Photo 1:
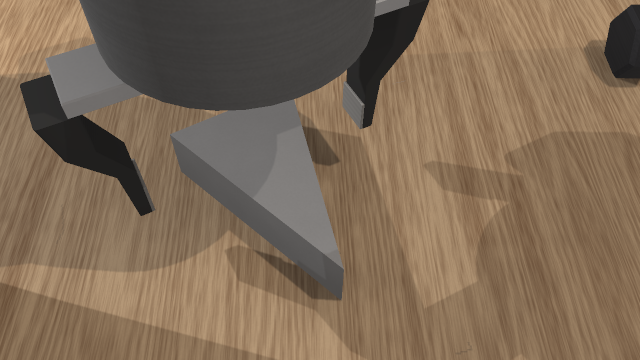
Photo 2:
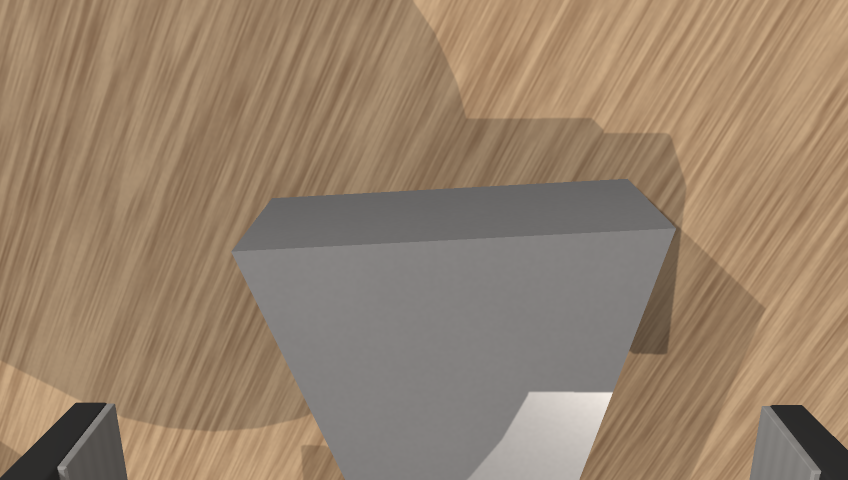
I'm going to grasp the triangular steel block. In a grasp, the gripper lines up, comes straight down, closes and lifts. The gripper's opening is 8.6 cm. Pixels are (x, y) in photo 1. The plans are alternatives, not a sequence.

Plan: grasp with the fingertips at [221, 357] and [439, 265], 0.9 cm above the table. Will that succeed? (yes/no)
no

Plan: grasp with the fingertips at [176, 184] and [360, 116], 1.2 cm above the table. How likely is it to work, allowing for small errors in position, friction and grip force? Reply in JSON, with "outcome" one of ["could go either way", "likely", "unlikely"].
{"outcome": "likely"}

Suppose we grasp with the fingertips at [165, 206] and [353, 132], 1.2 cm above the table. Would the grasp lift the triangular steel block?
Yes.

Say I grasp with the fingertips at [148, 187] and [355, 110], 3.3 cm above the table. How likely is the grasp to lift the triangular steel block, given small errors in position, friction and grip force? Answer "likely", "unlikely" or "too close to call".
unlikely

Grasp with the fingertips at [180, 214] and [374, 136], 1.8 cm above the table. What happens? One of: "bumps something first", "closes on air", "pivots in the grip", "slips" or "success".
success

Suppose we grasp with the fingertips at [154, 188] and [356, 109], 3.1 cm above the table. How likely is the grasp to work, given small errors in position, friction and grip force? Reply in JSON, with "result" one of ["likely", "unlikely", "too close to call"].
{"result": "unlikely"}

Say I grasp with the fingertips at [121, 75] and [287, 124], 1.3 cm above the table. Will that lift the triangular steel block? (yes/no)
no

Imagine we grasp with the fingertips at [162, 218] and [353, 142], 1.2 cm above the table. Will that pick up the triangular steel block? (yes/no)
yes

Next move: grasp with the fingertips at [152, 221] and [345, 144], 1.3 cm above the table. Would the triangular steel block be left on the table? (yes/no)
no

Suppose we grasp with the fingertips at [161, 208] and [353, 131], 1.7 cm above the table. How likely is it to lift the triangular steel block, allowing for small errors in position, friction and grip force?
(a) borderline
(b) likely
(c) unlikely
b
